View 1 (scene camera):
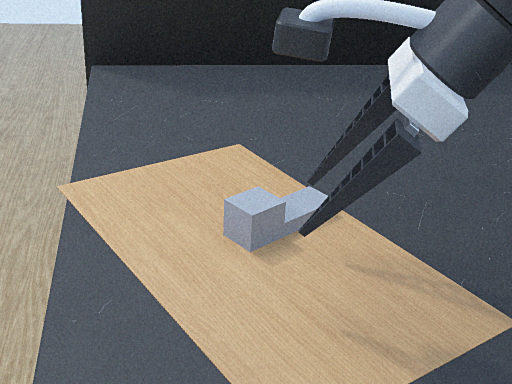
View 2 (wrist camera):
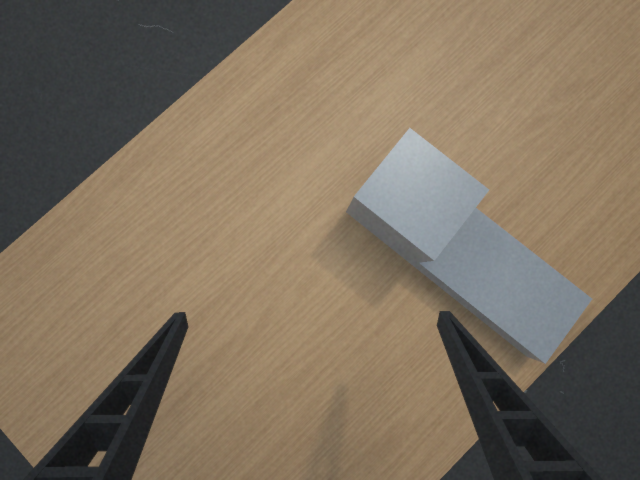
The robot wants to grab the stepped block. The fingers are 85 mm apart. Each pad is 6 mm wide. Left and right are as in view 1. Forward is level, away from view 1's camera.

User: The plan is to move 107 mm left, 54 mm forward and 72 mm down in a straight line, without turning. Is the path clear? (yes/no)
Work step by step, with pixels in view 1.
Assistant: Path of the gripper's tip: [306, 206] to [184, 239]
Height above the table: 63 mm to -9 mm
After 45 mm, a finger hits the stepped block at [272, 196].
Answer: no
